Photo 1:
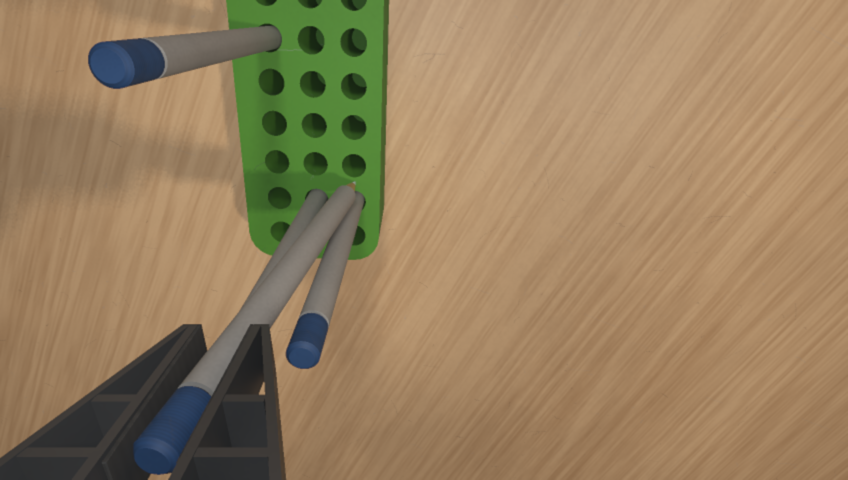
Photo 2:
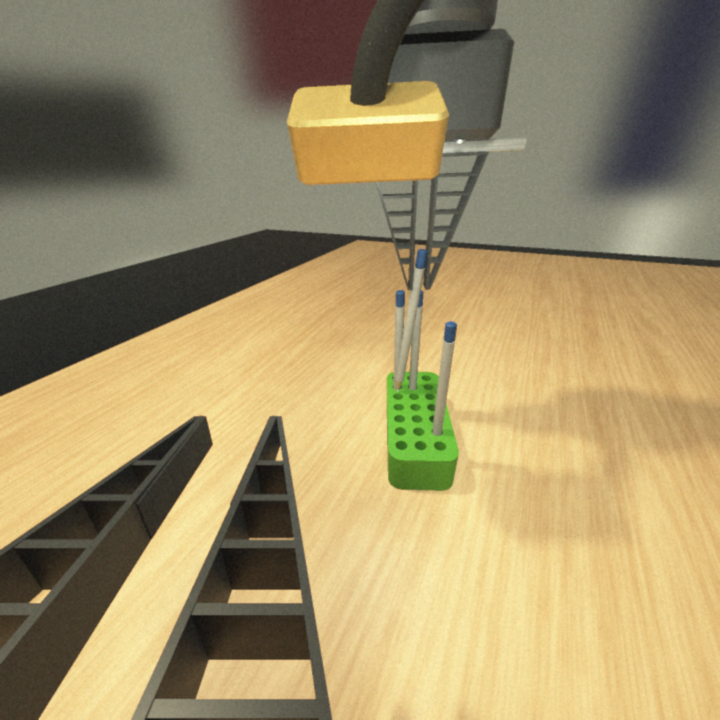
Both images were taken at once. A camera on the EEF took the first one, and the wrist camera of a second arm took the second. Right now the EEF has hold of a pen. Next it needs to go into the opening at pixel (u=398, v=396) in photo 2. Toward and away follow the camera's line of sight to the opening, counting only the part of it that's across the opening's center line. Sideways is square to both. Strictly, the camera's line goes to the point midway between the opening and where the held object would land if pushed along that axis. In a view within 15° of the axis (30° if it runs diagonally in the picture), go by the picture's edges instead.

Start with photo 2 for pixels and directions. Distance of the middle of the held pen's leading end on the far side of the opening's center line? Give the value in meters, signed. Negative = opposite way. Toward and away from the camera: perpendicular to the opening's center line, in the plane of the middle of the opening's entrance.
0.0064
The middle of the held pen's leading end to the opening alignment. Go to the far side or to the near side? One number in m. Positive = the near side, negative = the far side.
0.0064
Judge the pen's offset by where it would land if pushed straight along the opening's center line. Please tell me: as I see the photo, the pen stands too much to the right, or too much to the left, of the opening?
Too much to the left
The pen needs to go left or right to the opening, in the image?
Right
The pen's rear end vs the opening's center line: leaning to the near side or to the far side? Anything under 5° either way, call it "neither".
neither
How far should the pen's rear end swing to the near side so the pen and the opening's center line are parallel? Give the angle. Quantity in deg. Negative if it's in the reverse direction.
1
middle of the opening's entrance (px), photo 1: [354, 165]
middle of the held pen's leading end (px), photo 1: [354, 182]
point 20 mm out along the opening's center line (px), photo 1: [346, 182]
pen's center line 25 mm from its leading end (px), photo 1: [337, 206]
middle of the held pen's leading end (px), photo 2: [397, 392]
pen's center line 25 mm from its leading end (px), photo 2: [401, 369]
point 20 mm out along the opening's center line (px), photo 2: [398, 378]
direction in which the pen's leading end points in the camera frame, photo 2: [-0.08, 0.84, 0.53]
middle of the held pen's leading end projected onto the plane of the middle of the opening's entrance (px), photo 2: [397, 392]
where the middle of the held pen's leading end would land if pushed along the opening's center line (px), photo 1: [354, 182]
